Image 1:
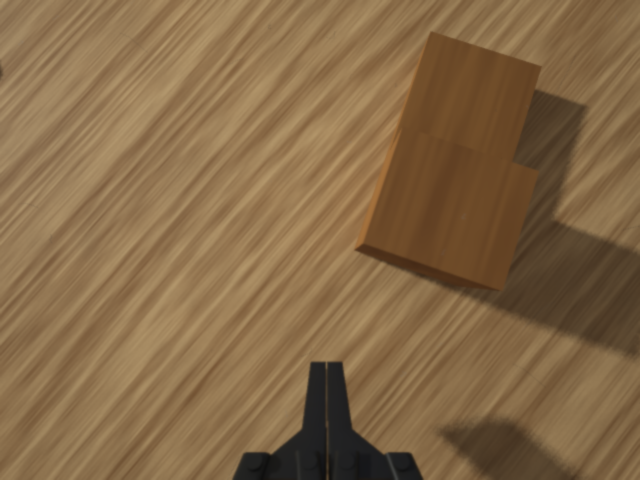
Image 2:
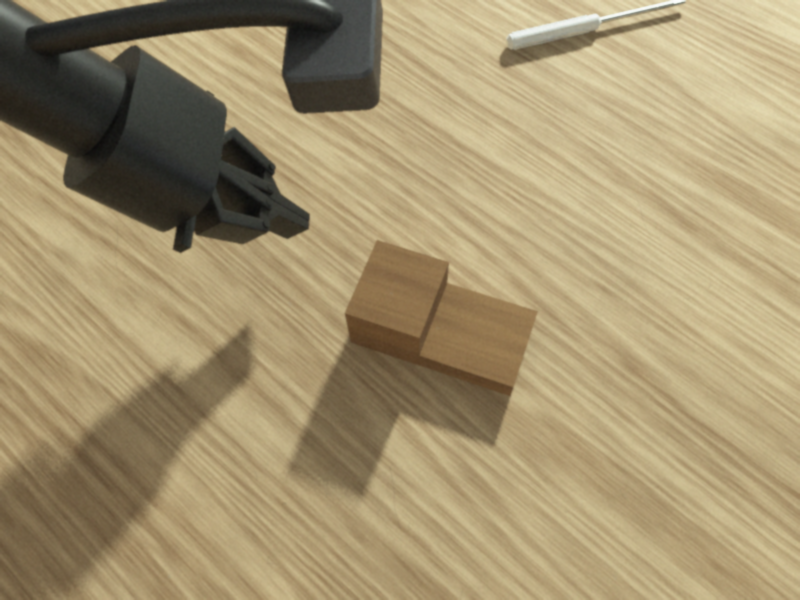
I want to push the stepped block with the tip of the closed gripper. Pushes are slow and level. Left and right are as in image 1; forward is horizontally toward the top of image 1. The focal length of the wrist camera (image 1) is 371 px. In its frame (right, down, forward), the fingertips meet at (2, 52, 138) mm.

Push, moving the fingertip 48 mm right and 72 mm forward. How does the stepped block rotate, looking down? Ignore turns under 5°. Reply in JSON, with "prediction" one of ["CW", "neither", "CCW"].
{"prediction": "neither"}
